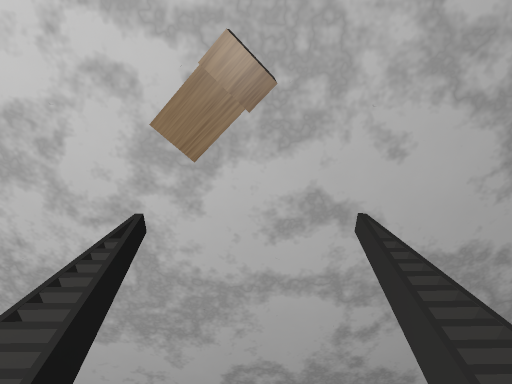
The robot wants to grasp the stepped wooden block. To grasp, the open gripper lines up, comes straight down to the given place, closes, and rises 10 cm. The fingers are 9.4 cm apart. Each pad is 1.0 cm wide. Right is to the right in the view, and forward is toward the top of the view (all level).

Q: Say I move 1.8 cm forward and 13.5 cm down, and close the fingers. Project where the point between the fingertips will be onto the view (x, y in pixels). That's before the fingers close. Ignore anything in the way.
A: (250, 112)

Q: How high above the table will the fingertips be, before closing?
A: 2.3 cm

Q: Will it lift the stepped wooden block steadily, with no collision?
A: No.
